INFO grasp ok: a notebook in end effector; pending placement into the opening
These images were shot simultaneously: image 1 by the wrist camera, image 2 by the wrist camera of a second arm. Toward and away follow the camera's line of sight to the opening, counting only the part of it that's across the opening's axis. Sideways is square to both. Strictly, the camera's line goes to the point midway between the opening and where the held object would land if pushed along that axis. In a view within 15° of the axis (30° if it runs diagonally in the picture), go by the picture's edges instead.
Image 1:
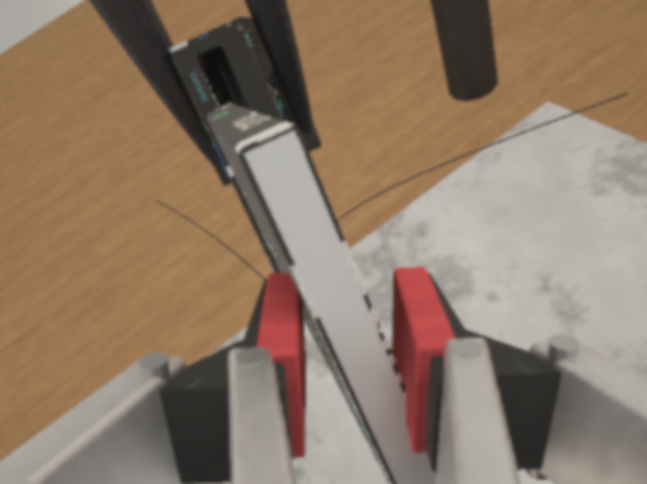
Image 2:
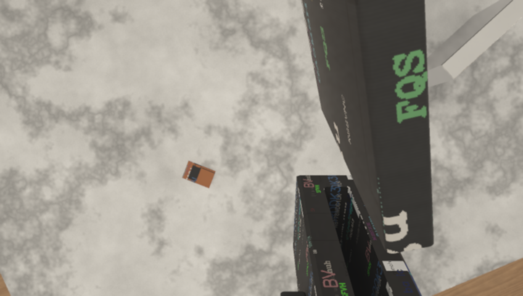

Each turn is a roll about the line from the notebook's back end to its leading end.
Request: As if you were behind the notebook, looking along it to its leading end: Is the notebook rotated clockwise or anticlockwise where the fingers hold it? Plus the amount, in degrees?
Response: anticlockwise, 20°

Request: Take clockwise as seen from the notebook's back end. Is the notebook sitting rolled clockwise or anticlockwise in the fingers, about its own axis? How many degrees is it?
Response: anticlockwise, 20°

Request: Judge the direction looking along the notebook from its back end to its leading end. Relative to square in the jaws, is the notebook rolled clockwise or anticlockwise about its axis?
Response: anticlockwise
